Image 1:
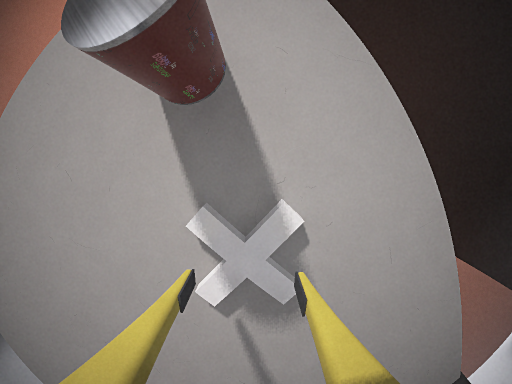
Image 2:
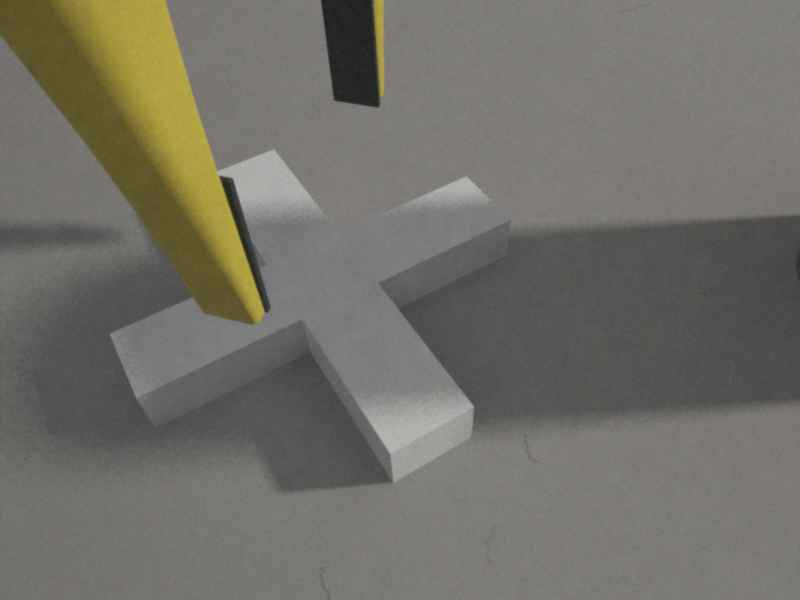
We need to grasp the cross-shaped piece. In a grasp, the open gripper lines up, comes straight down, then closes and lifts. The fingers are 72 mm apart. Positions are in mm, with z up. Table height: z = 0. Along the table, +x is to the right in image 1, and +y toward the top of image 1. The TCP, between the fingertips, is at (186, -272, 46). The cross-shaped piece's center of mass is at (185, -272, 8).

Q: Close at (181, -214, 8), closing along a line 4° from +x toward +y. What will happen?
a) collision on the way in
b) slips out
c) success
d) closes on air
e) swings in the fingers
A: d
